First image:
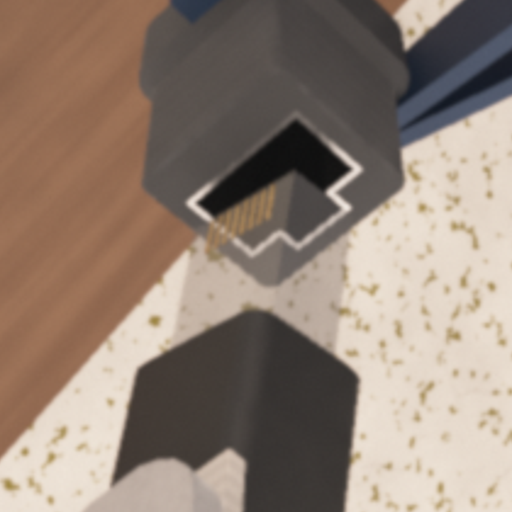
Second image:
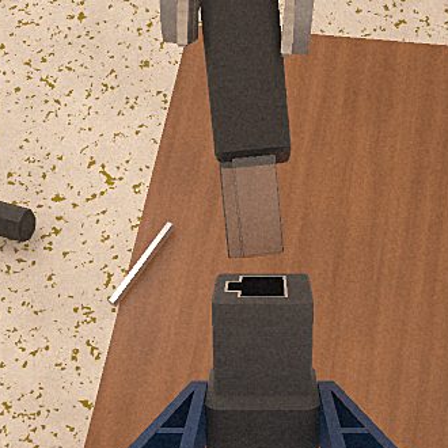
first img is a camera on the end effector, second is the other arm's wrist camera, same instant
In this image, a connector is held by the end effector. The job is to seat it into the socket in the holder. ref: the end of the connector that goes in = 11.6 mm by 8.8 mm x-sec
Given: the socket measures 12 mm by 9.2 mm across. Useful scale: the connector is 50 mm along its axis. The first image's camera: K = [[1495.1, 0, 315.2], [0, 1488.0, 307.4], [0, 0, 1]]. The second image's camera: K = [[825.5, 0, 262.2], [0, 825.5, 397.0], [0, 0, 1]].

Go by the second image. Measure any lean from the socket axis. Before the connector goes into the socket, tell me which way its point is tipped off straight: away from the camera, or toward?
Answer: Toward

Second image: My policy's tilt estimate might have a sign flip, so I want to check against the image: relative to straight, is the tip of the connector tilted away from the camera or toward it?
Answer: The tip is tilted toward the camera.

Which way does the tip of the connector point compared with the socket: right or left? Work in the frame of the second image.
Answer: Right

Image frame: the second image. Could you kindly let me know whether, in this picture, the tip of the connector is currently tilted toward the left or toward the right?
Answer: The tip is tilted toward the right.
